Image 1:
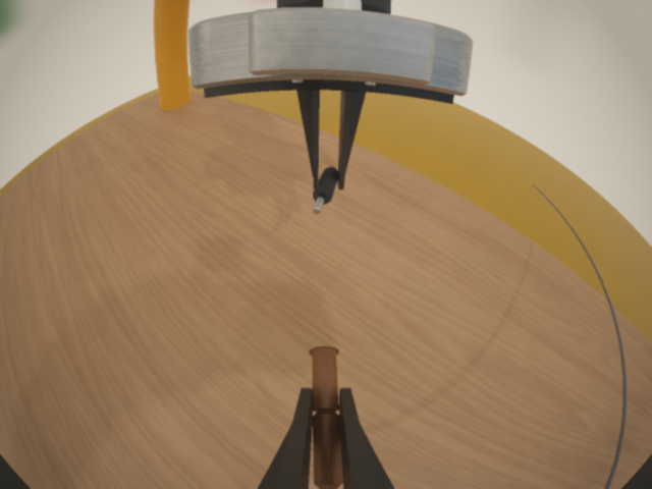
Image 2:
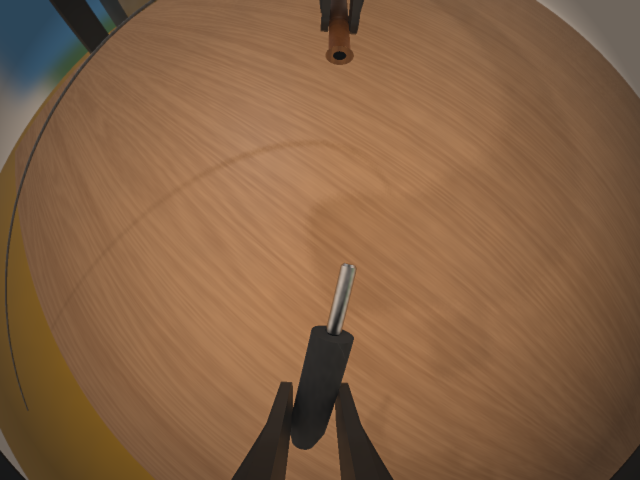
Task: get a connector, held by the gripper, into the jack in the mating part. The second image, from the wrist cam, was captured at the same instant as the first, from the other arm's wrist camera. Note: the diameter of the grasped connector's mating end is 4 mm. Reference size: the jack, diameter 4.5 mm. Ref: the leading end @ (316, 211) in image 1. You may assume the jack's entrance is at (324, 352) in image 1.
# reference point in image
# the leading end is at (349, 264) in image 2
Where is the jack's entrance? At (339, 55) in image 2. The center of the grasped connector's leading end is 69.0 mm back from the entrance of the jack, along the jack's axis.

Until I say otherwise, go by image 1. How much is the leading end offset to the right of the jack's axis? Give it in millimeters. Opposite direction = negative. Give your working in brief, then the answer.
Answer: Leading end at (316, 211), jack at (324, 352)
Gap along the axis ≈ 69.0 mm
Pushed straight in, it lands at (317, 347)
Its miss has a component of 6.7 px left
Scale that way ≈ 3.24 px/mm
Offset = 6.7 / 3.24 = 2.1 mm
Final answer: -2.1

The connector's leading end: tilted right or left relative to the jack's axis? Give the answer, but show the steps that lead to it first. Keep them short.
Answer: Leading end at (316, 211)
50 mm back along its center line: (330, 175)
If it were straight, that would be at (316, 165)
The difference has a component of 14.1 px right
At about 1.56 px/mm, that's 14.1 / 1.56 = 9.0 mm
Its back end leans asin(9.0 / 50) = 10° that way, so its leading end points left
Final answer: left

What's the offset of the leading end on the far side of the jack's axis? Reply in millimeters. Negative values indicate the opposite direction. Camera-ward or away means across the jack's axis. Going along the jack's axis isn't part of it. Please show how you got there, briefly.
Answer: Image 1: leading end at (316, 211), jack at (324, 352)
Image 2: leading end at (349, 264), jack at (339, 55)
Let g be the gap along the axis, d the offset away from image 1's camera, and s the offset to the right in image 1
s ≈ -2.1 mm
In image 1 it looks 65.0 mm out along the axis: 0.92 g - 0.39 d - 0.01 s = 65.0
In image 2 it looks 44.2 mm out along the axis: 0.68 g + 0.73 d - 0.08 s = 44.2
Solving: g = 69.0 mm, d = -3.9 mm
Final answer: -3.9

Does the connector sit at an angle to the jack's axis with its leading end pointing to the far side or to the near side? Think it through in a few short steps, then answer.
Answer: Leading end at (316, 211)
50 mm back along its center line: (330, 175)
If it were straight, that would be at (316, 165)
The difference has a component of 8.6 px to the far side
At about 1.37 px/mm, that's 8.6 / 1.37 = 6.3 mm
Its back end leans asin(6.3 / 50) = 7° that way, so its leading end points to the near side
Final answer: near side
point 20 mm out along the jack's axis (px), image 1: (322, 301)
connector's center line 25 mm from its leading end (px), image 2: (326, 357)
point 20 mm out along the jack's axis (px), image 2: (340, 98)
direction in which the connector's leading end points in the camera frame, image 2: [0.21, -0.98, -0.02]
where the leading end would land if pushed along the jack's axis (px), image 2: (346, 48)
